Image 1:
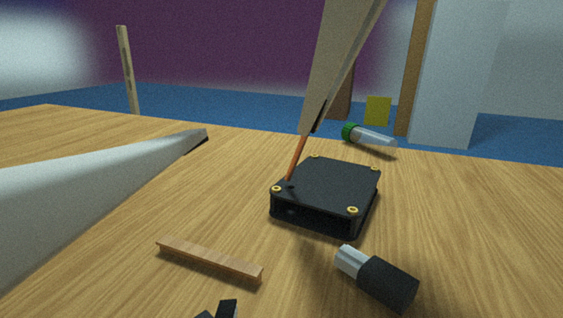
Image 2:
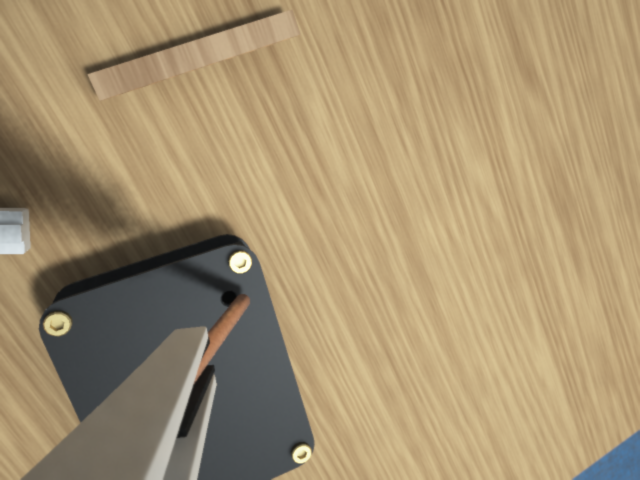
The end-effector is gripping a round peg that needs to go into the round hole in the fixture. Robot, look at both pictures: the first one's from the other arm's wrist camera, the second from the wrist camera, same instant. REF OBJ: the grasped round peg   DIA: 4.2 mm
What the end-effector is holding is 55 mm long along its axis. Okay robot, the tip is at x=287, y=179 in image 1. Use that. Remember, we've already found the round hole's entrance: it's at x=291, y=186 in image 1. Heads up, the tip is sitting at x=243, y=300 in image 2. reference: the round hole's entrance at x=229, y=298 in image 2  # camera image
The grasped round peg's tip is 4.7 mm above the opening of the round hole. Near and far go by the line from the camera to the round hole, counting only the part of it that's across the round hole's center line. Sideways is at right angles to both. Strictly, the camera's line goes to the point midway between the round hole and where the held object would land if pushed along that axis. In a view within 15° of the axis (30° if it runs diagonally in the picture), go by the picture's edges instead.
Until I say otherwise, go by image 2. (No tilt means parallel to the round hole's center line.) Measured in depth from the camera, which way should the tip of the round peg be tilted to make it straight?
Toward the camera
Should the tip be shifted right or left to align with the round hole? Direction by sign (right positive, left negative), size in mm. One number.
-3.3
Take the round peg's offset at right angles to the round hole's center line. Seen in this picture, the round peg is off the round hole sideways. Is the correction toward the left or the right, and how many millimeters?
Toward the left, 3.3 mm
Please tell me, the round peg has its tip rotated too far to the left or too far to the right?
Too far to the right.
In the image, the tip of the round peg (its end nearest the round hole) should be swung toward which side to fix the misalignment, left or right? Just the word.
left
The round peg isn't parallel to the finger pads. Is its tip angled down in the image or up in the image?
down
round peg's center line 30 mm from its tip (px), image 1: x=301, y=144
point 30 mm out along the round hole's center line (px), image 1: x=293, y=145
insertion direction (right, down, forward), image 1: [-0.04, 0.92, 0.38]
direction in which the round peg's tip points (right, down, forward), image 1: [-0.28, 0.75, 0.59]
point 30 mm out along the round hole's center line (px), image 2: x=244, y=337
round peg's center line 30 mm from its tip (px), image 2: x=213, y=339
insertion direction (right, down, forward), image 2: [-0.30, -0.19, 0.94]
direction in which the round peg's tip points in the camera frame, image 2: [0.06, -0.17, 0.98]
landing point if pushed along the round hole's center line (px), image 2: x=240, y=296
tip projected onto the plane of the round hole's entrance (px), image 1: x=287, y=185
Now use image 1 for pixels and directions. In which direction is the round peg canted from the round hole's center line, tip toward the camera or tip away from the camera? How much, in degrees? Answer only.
away, 15 degrees
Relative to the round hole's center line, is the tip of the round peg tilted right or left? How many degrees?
left, 15 degrees
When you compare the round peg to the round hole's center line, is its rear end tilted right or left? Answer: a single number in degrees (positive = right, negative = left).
15
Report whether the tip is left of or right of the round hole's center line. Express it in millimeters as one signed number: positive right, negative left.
-2.9
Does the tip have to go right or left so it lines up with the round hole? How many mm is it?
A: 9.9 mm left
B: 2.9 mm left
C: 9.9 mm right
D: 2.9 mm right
D
